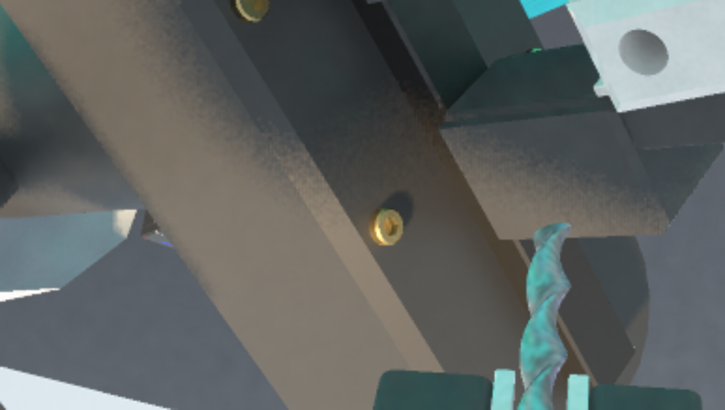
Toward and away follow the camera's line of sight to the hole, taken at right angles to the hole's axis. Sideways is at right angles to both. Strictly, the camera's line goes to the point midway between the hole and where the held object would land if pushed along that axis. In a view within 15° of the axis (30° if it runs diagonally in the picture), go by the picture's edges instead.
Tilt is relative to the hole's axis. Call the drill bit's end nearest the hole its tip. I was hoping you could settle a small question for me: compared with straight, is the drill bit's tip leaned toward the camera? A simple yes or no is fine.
No
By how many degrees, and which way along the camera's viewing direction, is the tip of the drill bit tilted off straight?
16° away from the camera
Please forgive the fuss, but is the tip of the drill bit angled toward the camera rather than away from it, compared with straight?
No
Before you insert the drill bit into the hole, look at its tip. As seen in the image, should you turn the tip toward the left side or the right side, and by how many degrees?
The right side, 15 degrees
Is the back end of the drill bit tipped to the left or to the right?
right
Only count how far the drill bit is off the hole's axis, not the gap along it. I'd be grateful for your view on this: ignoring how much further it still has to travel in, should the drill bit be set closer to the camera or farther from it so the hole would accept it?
closer
